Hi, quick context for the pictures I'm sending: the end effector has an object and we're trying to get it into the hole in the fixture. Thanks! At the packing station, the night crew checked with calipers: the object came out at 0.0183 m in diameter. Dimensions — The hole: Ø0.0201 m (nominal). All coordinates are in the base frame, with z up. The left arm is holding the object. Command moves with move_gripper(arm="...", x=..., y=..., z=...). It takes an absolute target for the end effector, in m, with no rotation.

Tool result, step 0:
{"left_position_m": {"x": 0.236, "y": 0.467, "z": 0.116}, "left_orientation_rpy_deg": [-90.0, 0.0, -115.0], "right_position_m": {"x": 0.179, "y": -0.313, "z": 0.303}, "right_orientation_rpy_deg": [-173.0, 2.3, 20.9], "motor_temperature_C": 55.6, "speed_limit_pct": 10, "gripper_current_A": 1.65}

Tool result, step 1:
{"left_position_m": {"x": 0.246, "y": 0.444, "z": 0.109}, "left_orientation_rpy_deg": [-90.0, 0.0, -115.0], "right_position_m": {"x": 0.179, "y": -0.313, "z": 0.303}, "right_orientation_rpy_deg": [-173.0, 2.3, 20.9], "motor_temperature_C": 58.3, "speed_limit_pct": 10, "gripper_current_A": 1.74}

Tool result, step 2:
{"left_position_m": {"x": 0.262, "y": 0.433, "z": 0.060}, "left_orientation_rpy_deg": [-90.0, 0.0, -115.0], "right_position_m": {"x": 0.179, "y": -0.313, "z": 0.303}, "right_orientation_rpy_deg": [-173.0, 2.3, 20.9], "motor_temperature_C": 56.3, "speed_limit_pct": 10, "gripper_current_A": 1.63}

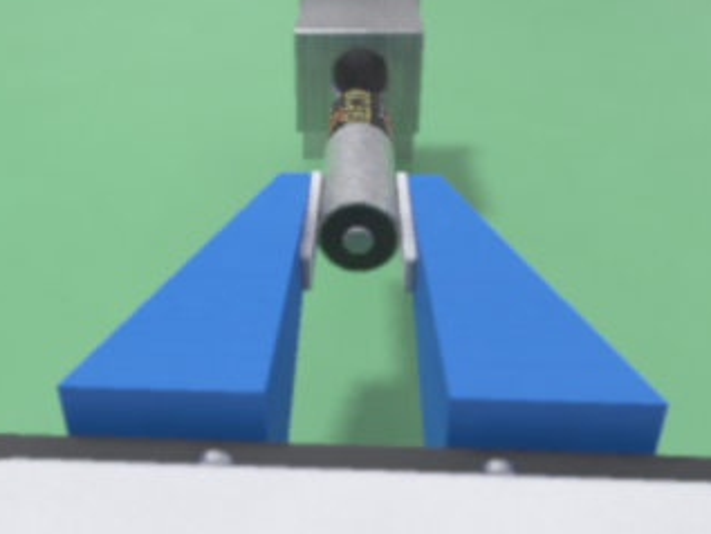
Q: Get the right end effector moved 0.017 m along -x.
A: move_gripper(arm="right", x=0.162, y=-0.313, z=0.303)

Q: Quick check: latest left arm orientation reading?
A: [-90.0, 0.0, -115.0]
